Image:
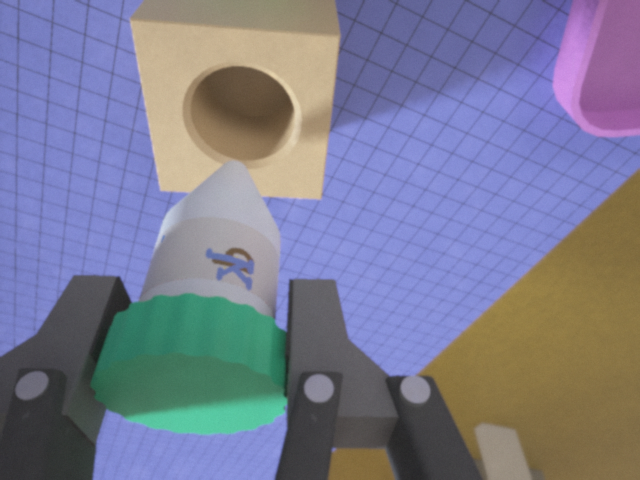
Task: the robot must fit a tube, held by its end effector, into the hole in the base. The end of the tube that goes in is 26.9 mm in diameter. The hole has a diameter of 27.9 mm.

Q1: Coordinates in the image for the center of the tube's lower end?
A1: (234, 170)
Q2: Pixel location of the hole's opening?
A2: (242, 120)
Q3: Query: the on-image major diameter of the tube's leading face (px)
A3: 26 px
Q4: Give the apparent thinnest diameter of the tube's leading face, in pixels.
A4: 19 px
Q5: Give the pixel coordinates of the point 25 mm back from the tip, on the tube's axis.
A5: (221, 240)
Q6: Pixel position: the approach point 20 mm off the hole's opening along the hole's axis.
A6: (234, 162)
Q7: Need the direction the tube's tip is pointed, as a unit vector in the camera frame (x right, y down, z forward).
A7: [0.00, -0.74, 0.67]
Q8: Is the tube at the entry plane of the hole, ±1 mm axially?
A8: No
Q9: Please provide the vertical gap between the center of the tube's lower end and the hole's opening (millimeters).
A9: 9.6 mm
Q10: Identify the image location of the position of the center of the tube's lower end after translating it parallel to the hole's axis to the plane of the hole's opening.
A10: (238, 150)
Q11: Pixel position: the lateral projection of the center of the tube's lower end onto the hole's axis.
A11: (239, 139)
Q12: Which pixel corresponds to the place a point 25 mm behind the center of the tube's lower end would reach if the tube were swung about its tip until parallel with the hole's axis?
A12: (223, 234)
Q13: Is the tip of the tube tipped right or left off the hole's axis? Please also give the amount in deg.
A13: 0.0 degrees
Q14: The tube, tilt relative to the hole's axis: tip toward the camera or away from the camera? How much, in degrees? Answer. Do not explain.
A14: Toward, 4.8 degrees
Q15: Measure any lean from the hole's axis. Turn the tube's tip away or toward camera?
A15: away
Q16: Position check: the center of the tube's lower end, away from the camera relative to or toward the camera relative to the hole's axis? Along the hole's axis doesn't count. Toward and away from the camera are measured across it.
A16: Away
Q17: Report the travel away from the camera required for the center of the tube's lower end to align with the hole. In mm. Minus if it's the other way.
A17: -9.8
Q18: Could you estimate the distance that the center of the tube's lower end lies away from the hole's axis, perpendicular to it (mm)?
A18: 9.8 mm
